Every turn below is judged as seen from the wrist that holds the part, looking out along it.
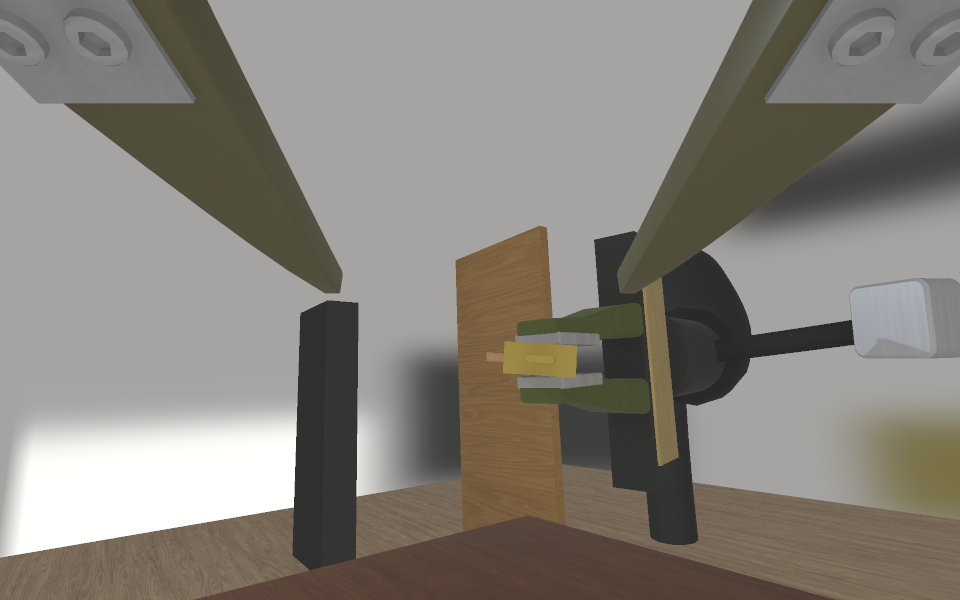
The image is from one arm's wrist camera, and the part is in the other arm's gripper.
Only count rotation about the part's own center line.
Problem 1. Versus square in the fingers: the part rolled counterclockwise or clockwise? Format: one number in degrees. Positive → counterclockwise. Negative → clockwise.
+6
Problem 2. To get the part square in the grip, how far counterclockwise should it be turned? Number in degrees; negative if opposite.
-6
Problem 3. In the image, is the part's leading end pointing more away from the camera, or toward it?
Toward
